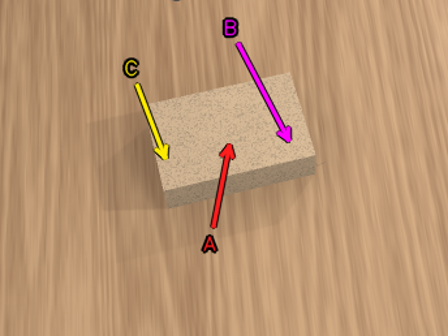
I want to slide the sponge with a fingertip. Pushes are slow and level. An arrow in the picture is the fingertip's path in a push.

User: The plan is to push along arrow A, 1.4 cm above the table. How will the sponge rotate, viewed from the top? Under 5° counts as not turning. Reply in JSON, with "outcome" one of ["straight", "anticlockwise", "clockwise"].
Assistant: {"outcome": "straight"}
